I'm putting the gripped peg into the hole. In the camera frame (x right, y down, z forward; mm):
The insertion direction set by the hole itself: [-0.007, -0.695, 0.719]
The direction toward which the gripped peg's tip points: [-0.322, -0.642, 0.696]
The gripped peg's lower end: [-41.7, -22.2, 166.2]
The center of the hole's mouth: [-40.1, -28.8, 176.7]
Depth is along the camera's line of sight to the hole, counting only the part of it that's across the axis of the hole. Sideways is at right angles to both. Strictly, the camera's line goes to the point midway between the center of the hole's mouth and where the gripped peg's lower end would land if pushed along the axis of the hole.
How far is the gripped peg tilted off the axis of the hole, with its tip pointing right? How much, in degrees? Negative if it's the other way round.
-17
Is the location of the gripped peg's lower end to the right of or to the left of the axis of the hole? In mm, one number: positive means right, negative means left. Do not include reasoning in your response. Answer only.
-2
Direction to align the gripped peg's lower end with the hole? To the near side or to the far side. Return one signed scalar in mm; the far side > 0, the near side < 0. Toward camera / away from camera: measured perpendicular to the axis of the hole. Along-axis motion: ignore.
2
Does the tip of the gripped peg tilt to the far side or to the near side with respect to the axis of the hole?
far side
